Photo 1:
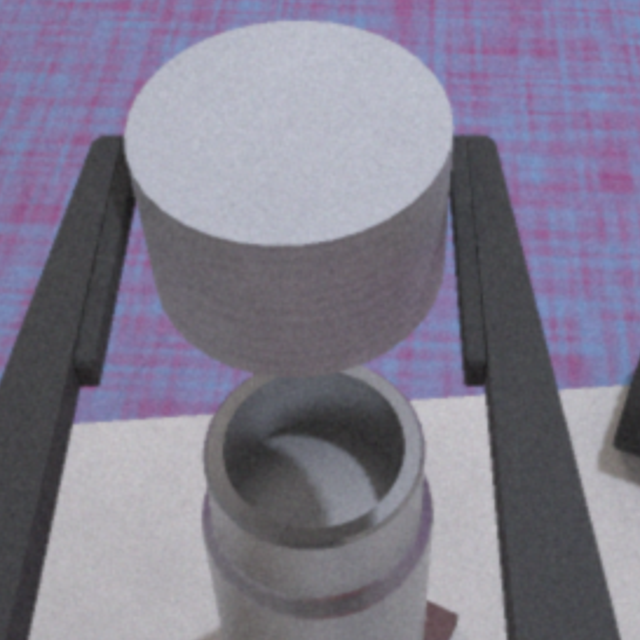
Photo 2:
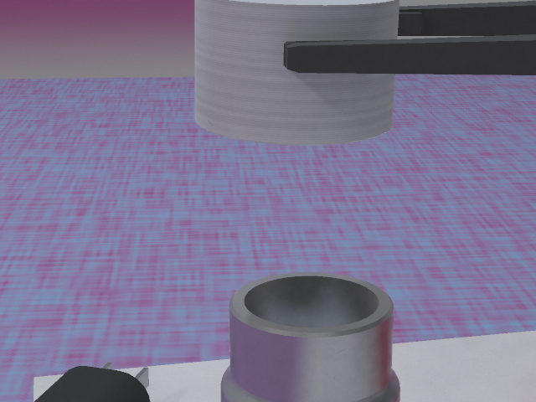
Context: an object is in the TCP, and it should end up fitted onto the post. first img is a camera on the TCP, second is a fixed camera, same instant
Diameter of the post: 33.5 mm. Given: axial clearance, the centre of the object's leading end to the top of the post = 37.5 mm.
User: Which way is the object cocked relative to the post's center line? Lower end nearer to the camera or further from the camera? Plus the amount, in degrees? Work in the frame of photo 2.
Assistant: further, 0.5°
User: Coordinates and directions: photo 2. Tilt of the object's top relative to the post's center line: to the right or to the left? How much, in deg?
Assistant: right, 1.4°
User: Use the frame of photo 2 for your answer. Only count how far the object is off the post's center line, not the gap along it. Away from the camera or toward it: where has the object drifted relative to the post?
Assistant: Toward it
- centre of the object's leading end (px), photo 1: (300, 258)
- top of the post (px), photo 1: (314, 444)
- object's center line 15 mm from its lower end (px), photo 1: (293, 177)
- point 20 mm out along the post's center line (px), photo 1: (309, 364)
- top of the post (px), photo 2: (311, 300)
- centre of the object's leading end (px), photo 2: (293, 121)
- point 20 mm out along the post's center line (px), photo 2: (312, 206)
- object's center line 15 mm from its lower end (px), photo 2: (295, 43)
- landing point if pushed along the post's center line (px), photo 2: (292, 302)
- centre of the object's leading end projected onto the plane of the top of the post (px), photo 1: (309, 421)
